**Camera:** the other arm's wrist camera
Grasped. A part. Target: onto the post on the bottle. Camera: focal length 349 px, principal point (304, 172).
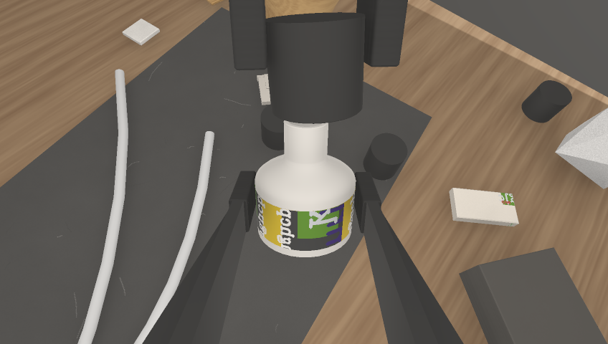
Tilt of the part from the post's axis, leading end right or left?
Right

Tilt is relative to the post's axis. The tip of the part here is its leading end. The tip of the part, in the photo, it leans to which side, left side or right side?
right

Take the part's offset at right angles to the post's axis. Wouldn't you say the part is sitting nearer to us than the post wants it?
Yes

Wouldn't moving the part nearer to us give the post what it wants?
No

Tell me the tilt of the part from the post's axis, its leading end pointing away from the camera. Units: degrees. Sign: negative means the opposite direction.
1

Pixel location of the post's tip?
(306, 120)

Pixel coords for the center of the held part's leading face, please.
(316, 107)

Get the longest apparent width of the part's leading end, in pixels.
90 px

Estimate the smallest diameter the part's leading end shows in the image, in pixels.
29 px

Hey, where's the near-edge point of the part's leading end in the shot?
(317, 124)

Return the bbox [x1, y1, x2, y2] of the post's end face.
[284, 113, 327, 127]

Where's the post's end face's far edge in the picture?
(306, 113)

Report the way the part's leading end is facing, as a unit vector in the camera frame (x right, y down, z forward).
[0.05, 0.88, 0.48]

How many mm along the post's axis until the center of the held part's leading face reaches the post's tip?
22.8 mm

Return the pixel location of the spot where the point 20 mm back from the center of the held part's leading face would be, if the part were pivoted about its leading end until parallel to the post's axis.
(318, 32)

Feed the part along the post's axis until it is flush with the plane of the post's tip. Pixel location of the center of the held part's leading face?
(314, 177)
